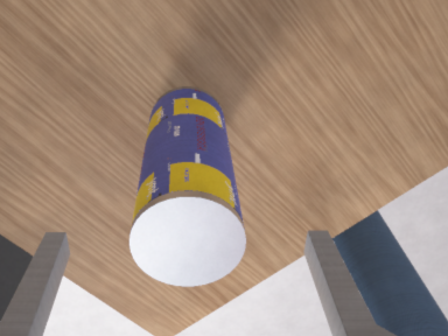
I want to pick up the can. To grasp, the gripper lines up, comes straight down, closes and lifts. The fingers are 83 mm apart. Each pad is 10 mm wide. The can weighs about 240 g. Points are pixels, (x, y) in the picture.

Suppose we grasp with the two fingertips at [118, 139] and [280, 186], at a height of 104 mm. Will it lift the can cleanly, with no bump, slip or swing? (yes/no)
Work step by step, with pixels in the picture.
Way in: clear.
The fingers overlap it by 30 mm from their tips.
They meet a corner or a slope.
That's too steep for friction to hold.
Answer: no
